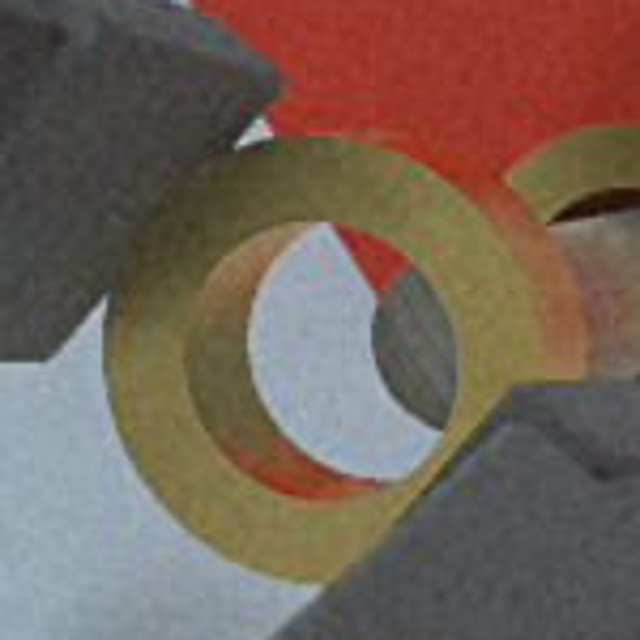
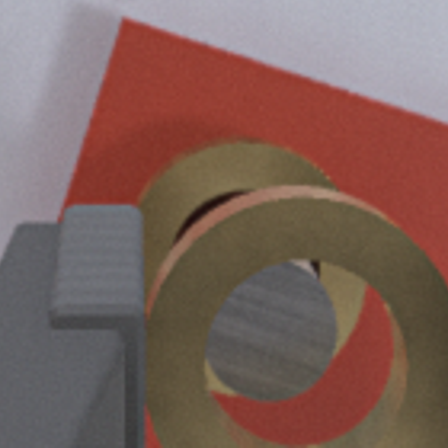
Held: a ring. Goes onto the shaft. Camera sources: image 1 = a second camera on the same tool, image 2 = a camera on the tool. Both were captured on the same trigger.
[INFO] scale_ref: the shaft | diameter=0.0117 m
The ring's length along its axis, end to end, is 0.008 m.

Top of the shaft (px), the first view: (463, 340)
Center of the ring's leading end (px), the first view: (377, 347)
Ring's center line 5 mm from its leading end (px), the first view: (340, 357)
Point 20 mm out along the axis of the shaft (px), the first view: (322, 381)
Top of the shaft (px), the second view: (268, 329)
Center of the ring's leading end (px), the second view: (296, 344)
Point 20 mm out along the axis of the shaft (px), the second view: (288, 382)
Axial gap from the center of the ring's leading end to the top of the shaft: 9.1 mm
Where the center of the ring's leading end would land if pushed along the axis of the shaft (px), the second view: (287, 322)
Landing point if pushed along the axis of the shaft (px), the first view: (438, 330)
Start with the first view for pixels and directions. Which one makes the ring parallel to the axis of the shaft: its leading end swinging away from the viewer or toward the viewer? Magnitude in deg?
0°
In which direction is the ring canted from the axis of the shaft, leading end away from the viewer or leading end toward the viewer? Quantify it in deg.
0°
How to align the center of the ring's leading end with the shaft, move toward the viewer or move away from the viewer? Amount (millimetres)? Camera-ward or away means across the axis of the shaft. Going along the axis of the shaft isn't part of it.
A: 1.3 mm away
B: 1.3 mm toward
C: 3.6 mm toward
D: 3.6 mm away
B
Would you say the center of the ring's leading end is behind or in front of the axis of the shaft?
Behind
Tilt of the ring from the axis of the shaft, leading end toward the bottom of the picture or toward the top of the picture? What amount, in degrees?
0°
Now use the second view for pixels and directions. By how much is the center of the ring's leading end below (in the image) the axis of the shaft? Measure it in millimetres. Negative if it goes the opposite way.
-0.5
